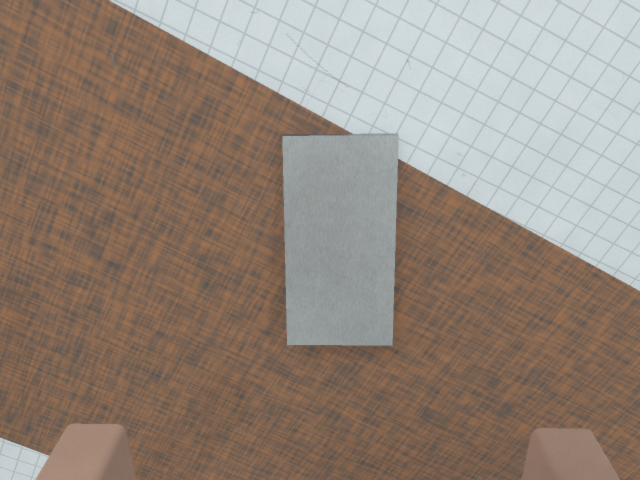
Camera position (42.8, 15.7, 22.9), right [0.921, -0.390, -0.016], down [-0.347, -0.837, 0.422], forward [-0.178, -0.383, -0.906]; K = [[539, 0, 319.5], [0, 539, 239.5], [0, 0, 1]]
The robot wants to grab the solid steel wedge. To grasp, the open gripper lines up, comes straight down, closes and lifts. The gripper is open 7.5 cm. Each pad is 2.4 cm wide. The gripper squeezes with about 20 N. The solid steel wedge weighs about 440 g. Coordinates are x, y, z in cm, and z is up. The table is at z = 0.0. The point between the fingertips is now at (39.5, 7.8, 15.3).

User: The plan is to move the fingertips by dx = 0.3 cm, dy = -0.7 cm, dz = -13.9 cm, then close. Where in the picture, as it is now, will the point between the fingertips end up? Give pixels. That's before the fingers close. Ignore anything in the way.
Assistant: (340, 218)

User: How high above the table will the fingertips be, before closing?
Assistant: 1.4 cm

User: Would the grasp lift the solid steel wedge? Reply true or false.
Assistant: false
